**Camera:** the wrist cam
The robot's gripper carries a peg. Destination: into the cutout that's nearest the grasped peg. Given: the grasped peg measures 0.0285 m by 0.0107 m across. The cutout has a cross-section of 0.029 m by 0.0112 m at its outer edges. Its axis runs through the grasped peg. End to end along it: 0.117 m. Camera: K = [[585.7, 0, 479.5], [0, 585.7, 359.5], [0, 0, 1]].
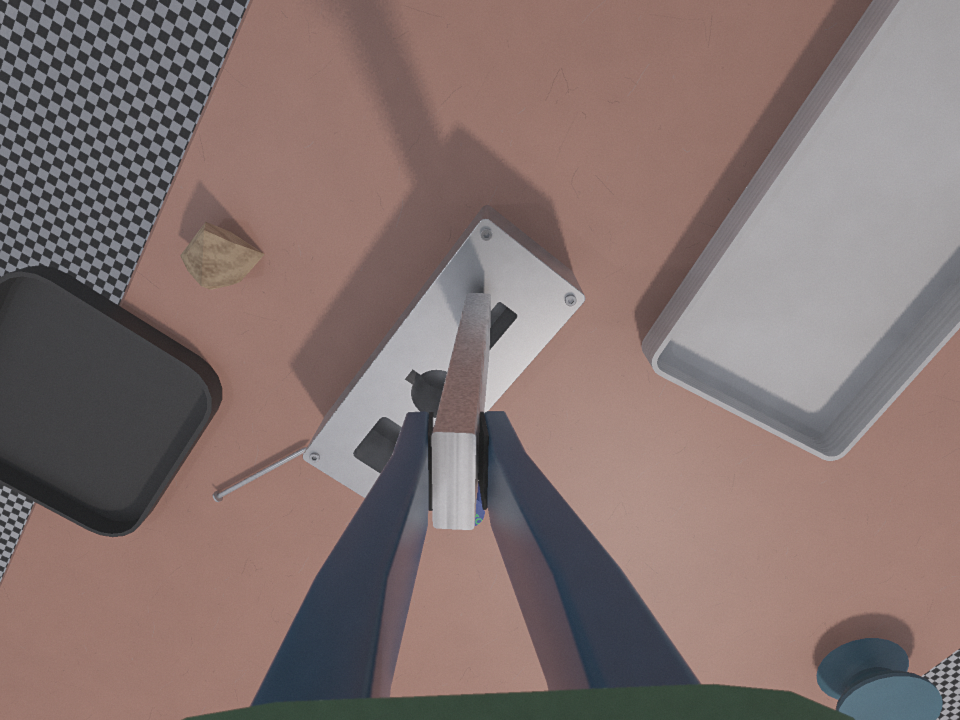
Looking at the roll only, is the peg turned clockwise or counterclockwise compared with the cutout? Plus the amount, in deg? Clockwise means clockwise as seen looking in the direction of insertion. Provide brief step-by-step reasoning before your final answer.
Across its tip, its midline runs from (465, 324) to (490, 325)
Matched to the cutout, that would run from (468, 317) to (487, 332)
So it's rolled about 36° counterclockwise
=> counterclockwise, 36°
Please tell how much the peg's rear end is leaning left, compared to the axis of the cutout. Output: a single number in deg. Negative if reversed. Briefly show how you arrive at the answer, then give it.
Tip at (477, 324)
50 mm back along its center line: (470, 372)
If it were straight, that would be at (473, 371)
The difference has a component of 3.1 px left
At about 2.83 px/mm, that's 3.1 / 2.83 = 1.1 mm
Its rear end leans asin(1.1 / 50) = 1° that way, so its tip points right
=> 1
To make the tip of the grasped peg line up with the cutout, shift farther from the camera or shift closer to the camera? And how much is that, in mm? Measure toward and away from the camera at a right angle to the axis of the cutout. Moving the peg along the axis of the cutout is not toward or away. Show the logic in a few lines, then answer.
Tip at (477, 324), cutout at (489, 332)
Gap along the axis ≈ 9.1 mm
Pushed straight in, it lands at (478, 318)
Its miss has a component of 13.6 px closer to the camera
Scale that way ≈ 2.11 px/mm
Offset = 13.6 / 2.11 = 6.4 mm
=> farther, 6.4 mm
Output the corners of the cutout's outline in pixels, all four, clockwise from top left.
(499, 300), (519, 315), (479, 362), (459, 348)
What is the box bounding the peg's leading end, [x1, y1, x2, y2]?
[465, 292, 491, 355]
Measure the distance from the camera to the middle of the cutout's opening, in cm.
26.4 cm
